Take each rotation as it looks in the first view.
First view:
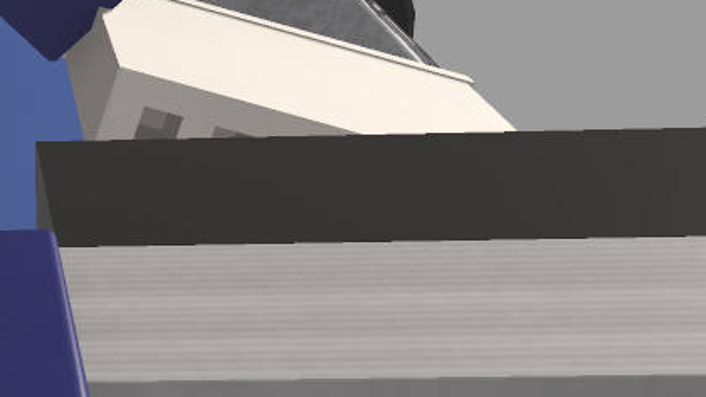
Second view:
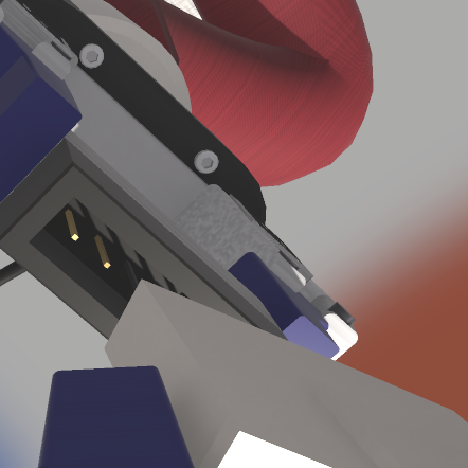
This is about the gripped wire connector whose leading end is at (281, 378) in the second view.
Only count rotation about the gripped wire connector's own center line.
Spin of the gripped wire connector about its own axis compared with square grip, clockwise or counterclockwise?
counterclockwise

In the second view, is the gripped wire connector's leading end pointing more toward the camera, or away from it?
away
